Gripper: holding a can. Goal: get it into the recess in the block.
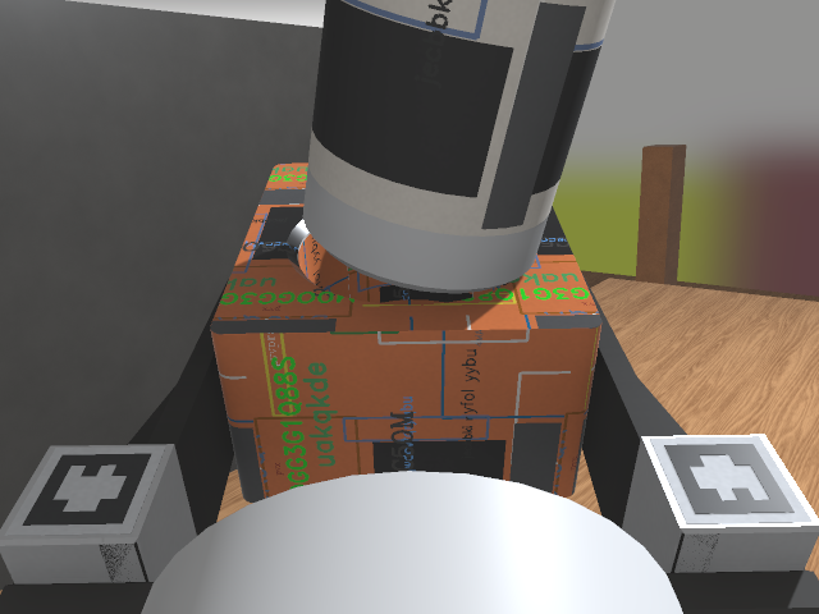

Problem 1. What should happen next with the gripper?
Swing the can's rear end 11° left, pivoting on its leading end. Move the can 1.4 mm left and 6.4 mm to the far side. Then guide it straight in.
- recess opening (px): (411, 238)
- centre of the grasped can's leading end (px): (418, 236)
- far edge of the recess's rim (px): (411, 192)
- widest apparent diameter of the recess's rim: 230 px
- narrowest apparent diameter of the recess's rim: 105 px
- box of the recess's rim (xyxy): [296, 193, 526, 298]
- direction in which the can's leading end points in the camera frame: [-0.18, 0.83, 0.53]
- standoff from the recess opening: 3.8 mm
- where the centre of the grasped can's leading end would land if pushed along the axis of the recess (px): (418, 254)
